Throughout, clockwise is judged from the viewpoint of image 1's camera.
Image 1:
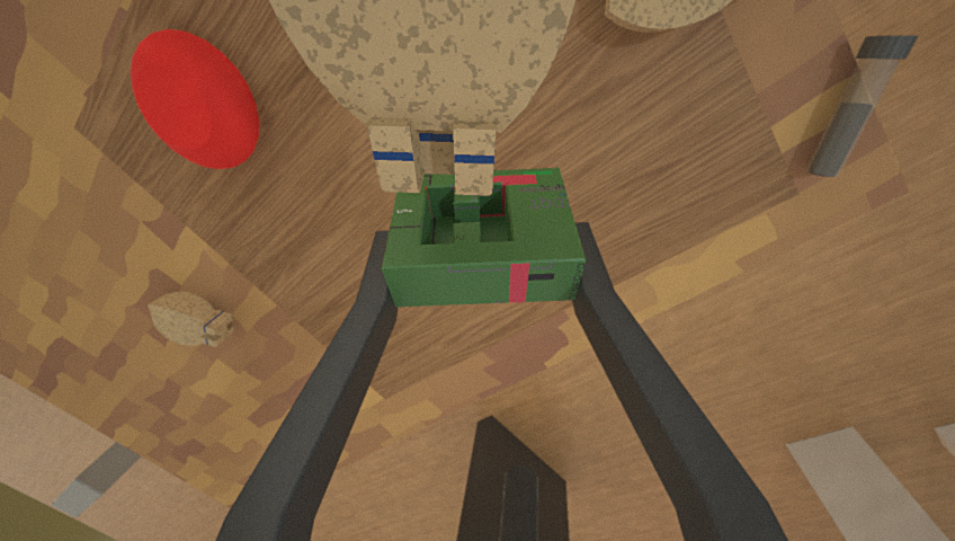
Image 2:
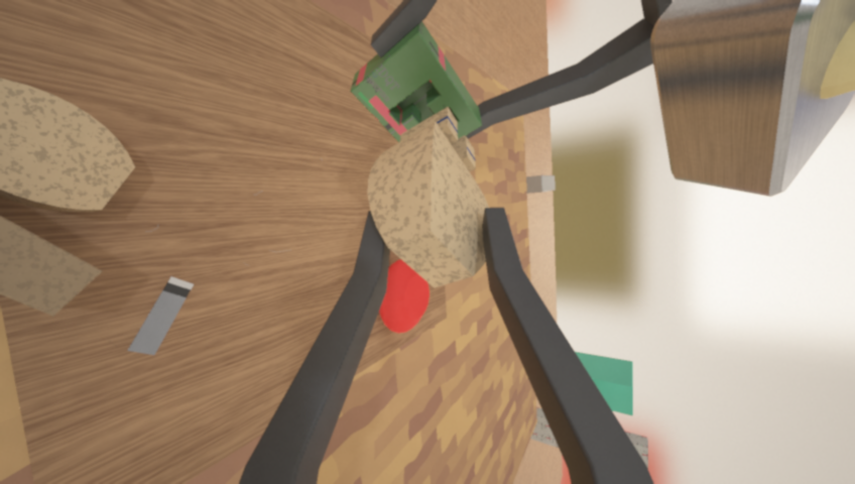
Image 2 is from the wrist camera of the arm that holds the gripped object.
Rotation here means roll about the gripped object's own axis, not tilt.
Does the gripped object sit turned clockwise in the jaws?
no

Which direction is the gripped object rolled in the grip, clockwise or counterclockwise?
counterclockwise
